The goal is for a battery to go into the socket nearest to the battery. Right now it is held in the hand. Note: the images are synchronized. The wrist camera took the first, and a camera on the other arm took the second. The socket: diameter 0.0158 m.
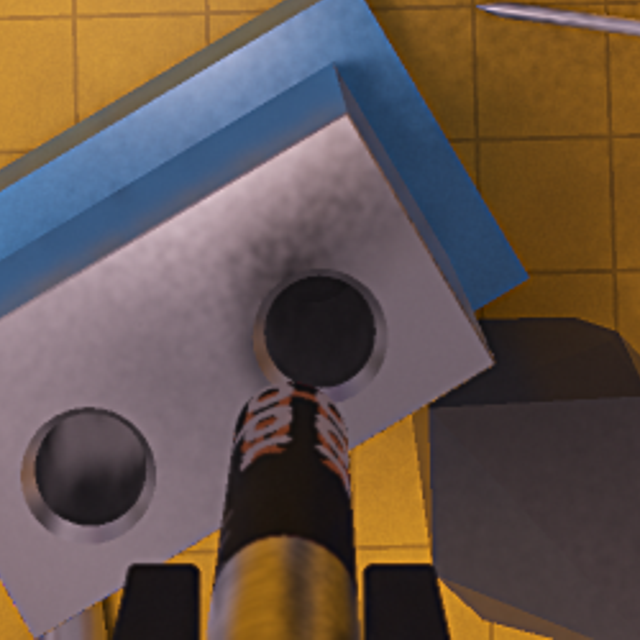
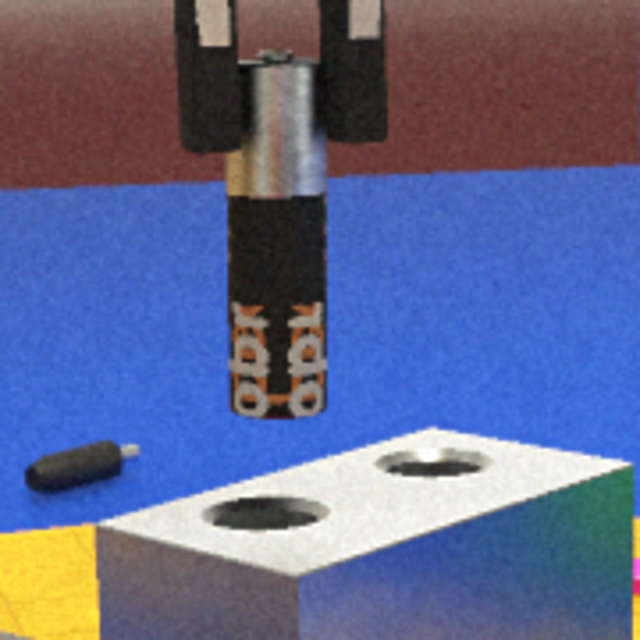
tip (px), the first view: [290, 437]
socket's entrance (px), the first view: [320, 336]
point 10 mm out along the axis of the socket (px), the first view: [323, 369]
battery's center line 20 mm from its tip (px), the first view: [287, 535]
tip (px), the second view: [278, 410]
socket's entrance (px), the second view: [265, 512]
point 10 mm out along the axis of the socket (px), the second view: [263, 445]
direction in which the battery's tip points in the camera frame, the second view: [0.02, 0.97, 0.25]
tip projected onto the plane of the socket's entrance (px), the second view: [281, 498]
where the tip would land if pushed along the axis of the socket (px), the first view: [290, 386]
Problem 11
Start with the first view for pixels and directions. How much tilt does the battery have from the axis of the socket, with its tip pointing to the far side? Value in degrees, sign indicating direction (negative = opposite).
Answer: 0
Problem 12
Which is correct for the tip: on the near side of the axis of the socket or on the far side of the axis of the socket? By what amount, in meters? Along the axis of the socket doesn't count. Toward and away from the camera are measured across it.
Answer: 0.007 m to the far side
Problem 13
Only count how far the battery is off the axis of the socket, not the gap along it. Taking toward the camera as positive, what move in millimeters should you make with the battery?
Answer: 7 mm
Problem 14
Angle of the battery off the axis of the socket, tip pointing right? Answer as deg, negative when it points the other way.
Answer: 1
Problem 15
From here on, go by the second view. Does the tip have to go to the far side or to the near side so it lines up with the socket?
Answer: near side
